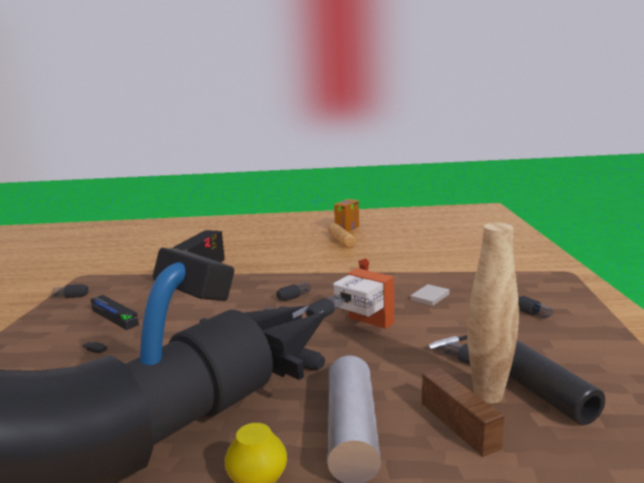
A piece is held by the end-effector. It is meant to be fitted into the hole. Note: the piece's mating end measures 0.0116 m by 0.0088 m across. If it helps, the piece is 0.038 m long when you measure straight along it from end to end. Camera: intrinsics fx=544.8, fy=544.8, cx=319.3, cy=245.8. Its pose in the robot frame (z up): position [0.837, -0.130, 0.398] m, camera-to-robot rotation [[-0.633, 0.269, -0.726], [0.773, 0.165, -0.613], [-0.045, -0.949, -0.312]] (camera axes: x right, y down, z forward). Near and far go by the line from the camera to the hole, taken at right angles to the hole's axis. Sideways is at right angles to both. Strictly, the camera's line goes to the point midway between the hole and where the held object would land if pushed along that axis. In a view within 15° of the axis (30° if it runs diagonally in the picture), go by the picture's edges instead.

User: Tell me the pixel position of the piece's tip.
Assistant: (338, 300)

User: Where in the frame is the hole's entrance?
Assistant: (345, 296)

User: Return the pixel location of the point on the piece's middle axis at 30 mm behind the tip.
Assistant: (316, 311)

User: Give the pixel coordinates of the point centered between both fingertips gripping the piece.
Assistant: (315, 310)

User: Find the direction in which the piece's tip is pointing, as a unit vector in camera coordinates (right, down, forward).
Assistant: [0.66, -0.27, 0.71]

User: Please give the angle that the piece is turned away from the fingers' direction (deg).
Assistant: 0°

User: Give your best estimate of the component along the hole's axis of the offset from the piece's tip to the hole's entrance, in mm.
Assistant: 11.4 mm

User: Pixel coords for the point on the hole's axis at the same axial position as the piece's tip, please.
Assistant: (338, 300)

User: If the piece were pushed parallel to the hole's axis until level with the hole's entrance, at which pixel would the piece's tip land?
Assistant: (345, 295)

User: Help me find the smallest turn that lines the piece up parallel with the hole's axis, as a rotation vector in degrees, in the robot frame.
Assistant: [0, 0, 2]

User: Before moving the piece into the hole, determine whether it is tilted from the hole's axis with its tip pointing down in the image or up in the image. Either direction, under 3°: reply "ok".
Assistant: ok
